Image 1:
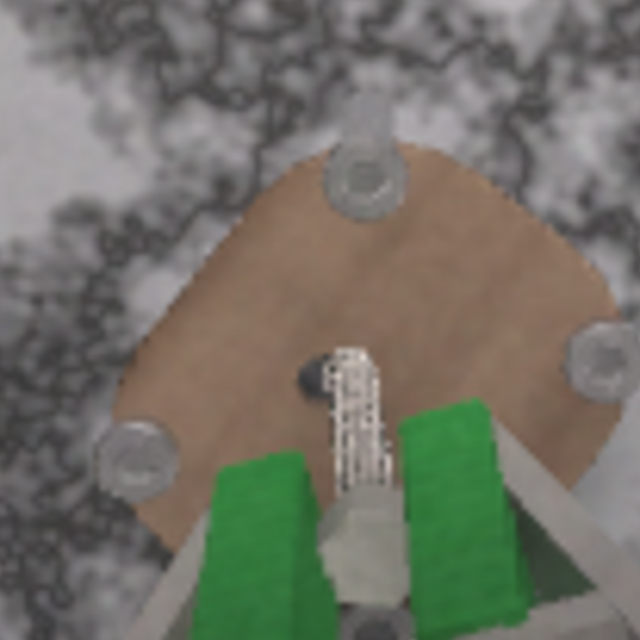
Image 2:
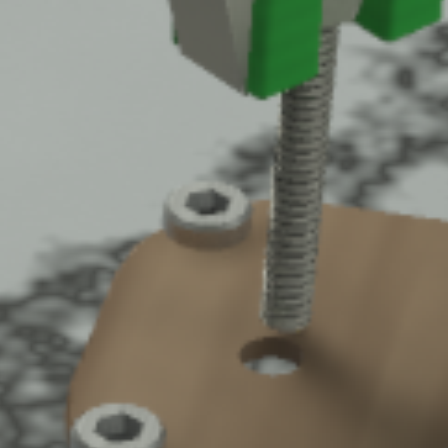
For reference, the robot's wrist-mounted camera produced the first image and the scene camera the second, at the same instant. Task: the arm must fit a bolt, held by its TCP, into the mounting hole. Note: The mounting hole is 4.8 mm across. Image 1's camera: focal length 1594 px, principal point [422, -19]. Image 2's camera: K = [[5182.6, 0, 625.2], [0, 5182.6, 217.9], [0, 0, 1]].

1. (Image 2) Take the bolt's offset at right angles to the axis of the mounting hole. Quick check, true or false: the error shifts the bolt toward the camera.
False
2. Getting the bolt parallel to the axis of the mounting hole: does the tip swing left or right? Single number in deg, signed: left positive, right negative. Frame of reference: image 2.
-3
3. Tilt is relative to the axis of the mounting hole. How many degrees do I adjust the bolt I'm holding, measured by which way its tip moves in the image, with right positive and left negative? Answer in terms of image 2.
3°
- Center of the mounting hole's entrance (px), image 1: [325, 383]
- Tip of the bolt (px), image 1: [350, 368]
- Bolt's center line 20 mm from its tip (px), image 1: [364, 480]
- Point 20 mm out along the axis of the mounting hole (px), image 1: [315, 501]
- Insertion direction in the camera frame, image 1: [-0.03, -0.16, 0.99]
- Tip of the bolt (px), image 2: [285, 318]
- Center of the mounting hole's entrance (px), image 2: [271, 356]
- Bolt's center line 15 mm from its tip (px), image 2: [301, 147]
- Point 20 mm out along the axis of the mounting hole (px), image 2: [278, 132]
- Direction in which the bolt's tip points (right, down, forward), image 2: [-0.11, 0.85, 0.52]
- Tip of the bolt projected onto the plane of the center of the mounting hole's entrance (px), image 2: [284, 335]
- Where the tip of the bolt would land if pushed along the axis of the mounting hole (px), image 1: [350, 361]
